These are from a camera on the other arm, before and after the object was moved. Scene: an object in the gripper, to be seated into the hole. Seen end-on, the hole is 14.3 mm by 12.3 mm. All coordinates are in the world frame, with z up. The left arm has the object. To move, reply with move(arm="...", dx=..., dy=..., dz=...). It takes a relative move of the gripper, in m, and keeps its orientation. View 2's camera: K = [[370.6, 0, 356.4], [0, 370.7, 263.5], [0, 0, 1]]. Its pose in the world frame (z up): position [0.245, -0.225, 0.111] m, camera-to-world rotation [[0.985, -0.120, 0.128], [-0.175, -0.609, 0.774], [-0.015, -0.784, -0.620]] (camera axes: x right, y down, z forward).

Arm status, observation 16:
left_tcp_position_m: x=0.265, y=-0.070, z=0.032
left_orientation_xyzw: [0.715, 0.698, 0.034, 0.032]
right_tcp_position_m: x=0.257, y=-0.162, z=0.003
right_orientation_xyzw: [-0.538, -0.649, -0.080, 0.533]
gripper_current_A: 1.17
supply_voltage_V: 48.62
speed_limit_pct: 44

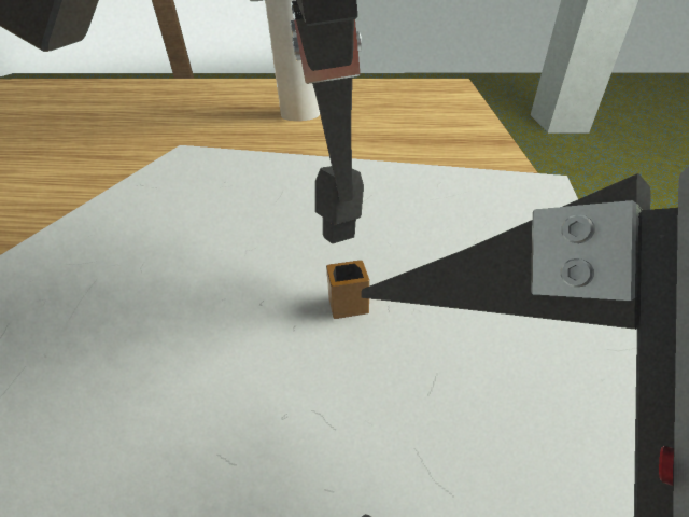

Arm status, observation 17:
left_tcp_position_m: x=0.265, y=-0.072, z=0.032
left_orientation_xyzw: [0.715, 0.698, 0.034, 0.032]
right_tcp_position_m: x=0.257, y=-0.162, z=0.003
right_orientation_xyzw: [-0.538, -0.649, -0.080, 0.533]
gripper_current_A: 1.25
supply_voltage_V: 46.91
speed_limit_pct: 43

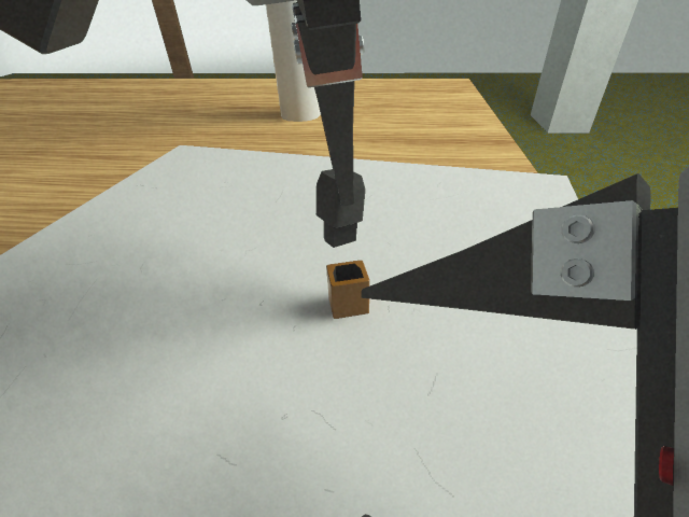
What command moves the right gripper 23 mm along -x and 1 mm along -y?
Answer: move(arm="right", dx=-0.023, dy=-0.001, dz=0.000)

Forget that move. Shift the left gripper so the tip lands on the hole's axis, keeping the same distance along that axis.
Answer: move(arm="left", dx=0.003, dy=-0.008, dz=0.000)

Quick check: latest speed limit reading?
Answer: 43%
